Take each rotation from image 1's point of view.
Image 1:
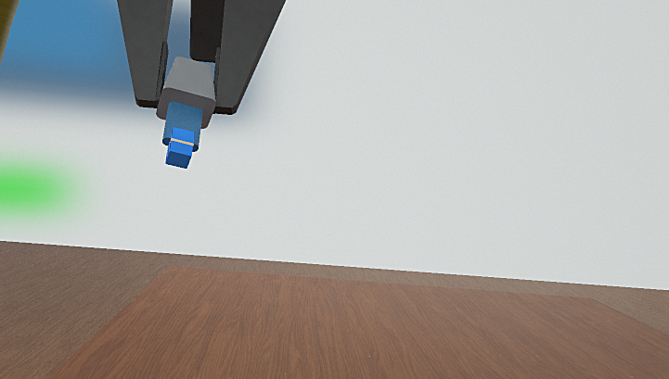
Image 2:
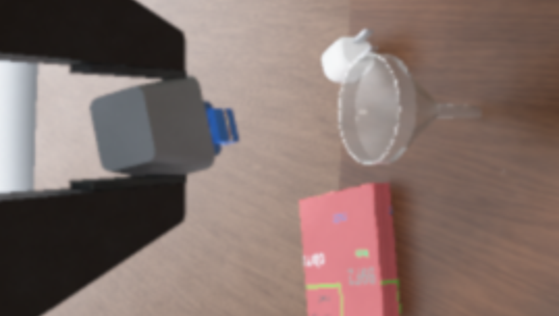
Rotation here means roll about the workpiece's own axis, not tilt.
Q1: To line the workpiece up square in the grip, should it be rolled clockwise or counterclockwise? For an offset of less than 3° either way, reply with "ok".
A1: Counterclockwise
